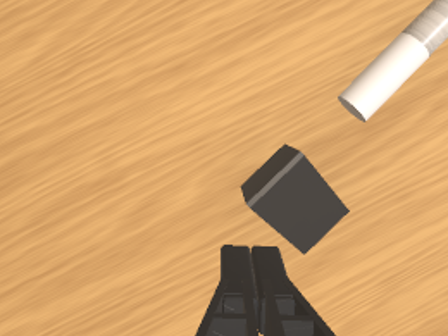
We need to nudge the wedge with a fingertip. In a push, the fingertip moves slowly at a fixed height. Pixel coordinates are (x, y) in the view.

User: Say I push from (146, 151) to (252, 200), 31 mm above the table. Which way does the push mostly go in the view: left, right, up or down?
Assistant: right

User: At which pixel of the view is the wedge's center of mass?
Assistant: (289, 194)

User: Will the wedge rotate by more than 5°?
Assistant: Yes.
